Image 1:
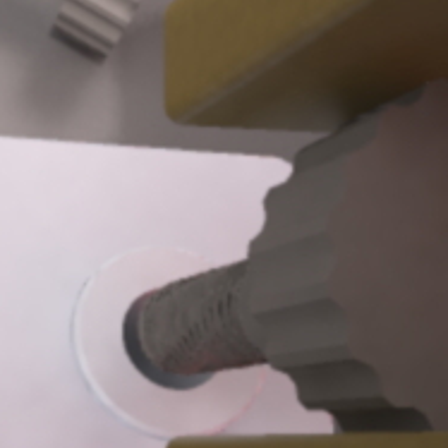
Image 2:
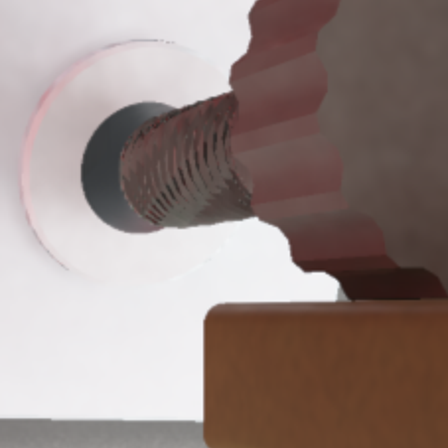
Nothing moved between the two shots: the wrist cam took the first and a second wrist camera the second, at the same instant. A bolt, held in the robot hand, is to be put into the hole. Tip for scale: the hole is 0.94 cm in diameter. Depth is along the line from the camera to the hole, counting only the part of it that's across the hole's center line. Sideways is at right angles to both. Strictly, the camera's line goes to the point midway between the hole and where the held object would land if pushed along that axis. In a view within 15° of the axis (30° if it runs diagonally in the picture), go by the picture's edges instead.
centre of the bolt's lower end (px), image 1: x=180, y=328
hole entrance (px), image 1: x=173, y=338
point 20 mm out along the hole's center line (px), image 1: x=297, y=238
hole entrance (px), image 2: x=144, y=168
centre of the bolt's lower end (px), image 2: x=170, y=172
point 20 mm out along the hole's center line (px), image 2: x=275, y=224
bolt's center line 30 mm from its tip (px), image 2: x=431, y=108
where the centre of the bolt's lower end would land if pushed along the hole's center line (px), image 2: x=155, y=165
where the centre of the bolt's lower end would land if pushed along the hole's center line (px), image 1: x=165, y=340
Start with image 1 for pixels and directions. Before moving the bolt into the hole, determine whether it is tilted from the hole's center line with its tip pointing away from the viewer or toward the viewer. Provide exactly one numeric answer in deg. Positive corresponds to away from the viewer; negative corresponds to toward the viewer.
9
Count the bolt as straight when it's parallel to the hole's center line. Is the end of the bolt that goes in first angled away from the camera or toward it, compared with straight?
away
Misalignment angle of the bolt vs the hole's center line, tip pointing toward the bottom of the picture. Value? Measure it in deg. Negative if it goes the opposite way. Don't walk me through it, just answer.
-12
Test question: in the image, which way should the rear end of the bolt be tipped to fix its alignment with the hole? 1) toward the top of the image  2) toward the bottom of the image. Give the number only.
1
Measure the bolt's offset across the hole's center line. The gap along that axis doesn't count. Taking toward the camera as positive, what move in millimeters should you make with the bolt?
-1 mm
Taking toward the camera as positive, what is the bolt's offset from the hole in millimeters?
1 mm
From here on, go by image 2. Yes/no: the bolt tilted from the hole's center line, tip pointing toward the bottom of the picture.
yes
